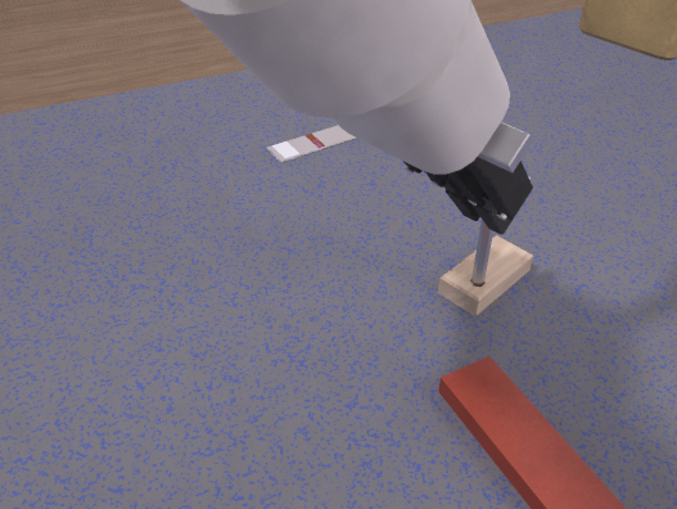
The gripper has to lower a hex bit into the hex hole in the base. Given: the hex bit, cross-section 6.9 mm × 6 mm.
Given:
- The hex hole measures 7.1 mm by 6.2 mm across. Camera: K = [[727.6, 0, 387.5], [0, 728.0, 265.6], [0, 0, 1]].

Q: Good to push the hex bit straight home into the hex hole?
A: Yes. It's lined up and straight, so guide it straight in.

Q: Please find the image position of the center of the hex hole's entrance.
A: (477, 281)

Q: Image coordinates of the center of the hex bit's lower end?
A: (477, 280)

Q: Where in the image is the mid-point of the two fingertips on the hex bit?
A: (491, 211)

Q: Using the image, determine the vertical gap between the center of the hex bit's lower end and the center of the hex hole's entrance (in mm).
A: 1

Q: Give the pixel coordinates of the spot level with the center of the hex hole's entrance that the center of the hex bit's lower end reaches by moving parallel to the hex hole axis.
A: (477, 281)
